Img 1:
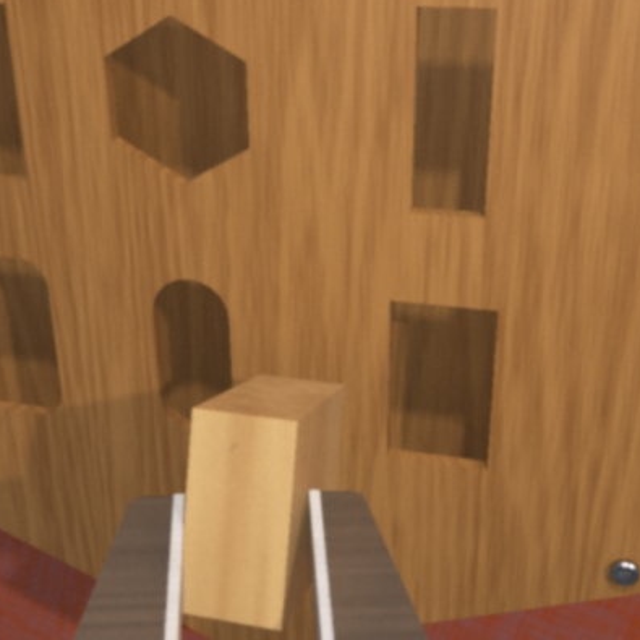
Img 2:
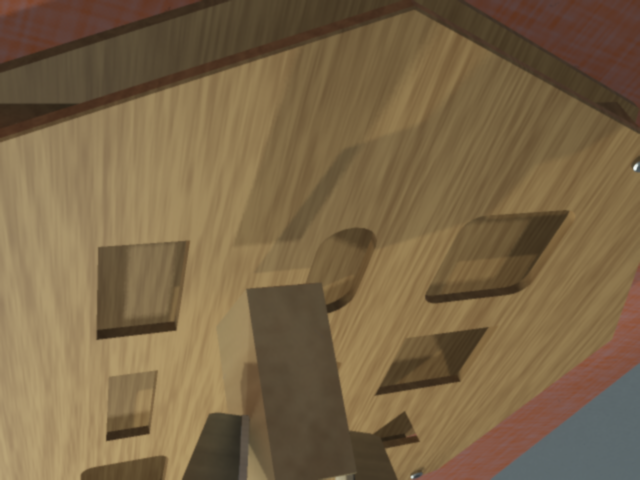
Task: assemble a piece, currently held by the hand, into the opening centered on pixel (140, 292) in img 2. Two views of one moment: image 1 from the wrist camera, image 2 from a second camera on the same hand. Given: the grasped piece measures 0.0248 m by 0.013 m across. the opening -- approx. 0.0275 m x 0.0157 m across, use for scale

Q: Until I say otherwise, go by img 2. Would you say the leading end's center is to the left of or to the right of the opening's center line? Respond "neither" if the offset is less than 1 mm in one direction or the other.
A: right
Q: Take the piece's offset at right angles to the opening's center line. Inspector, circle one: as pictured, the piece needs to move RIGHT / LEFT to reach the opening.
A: Left
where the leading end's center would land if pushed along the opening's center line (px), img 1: (314, 419)
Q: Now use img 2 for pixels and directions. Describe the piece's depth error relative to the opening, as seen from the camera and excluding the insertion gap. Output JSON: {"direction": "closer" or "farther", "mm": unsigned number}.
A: {"direction": "closer", "mm": 3.2}
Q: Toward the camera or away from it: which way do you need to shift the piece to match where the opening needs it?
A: Away
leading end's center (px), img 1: (295, 461)
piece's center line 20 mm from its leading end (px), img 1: (260, 495)
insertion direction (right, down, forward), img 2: [-0.29, -0.74, 0.60]
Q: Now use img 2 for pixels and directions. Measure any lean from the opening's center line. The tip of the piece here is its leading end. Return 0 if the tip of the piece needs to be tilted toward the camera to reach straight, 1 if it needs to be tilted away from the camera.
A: 1
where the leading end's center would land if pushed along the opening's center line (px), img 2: (249, 254)
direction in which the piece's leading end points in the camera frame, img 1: [0.24, -0.01, 0.97]
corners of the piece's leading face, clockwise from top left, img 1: (260, 374), (344, 384), (332, 550), (247, 537)
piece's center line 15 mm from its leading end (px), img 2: (278, 389)
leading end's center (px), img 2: (265, 305)
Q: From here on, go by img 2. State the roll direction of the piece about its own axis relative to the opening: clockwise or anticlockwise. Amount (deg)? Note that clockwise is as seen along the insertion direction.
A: 0°
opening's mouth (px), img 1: (439, 387)
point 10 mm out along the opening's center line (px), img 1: (431, 422)
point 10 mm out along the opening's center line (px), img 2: (149, 336)
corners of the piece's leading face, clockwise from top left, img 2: (246, 288), (321, 281), (281, 319), (216, 325)
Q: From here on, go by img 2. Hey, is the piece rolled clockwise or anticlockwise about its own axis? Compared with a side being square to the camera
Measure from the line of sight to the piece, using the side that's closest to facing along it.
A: clockwise
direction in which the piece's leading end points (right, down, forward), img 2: [-0.18, -0.94, 0.30]
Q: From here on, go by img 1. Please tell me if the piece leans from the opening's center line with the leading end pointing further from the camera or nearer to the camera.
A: further
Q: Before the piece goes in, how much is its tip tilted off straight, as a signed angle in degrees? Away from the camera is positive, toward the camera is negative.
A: +21°
